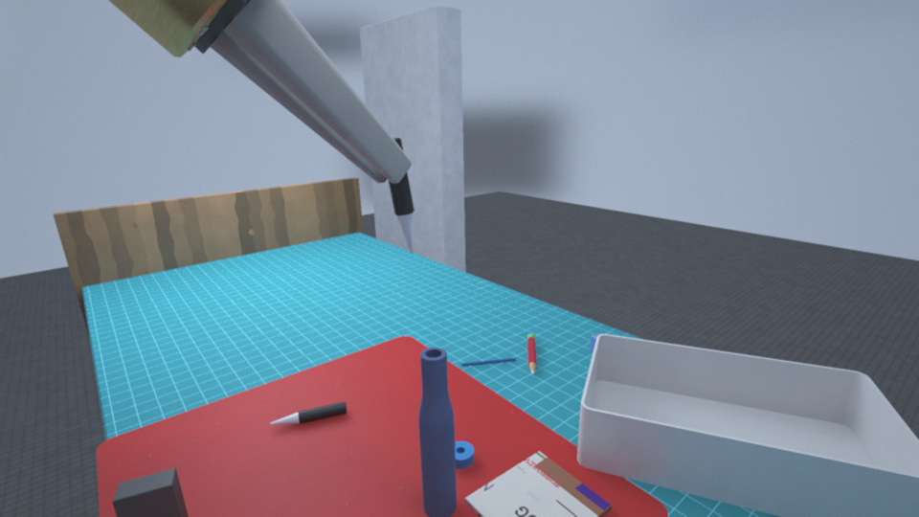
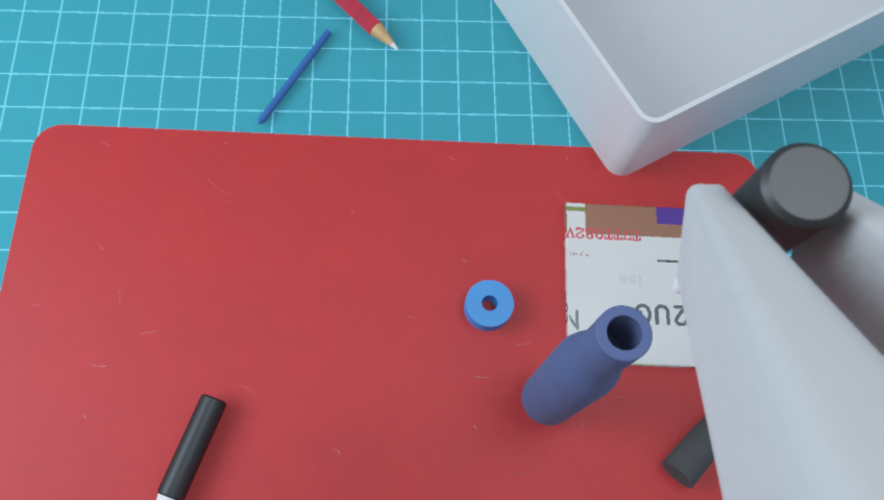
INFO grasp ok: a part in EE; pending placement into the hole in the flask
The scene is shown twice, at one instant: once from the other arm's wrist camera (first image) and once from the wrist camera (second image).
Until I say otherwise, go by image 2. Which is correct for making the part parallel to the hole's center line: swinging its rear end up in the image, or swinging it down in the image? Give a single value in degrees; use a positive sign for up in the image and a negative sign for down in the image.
5.2

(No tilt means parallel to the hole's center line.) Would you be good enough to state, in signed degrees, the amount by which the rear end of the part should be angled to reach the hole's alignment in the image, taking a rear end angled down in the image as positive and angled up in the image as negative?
-5.2°

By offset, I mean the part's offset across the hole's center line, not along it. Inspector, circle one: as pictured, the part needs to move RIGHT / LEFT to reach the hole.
Right

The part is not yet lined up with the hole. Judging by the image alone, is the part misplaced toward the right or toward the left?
Toward the left

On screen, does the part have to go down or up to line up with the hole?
Up

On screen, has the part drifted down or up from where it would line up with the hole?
Down

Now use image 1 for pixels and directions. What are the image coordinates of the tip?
(412, 253)

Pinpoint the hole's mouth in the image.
(433, 353)

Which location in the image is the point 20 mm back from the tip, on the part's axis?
(406, 224)

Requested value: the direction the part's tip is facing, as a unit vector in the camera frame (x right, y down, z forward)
[0.15, 0.95, 0.29]

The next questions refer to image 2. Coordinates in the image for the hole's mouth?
(624, 332)

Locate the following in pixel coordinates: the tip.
(677, 289)

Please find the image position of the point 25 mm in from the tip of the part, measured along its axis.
(707, 264)

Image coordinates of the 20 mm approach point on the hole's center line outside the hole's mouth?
(642, 317)

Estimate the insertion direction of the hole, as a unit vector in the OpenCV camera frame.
[-0.05, 0.33, 0.94]

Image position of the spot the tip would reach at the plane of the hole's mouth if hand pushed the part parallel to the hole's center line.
(599, 355)

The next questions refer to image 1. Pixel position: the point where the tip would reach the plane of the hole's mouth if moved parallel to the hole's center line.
(417, 352)
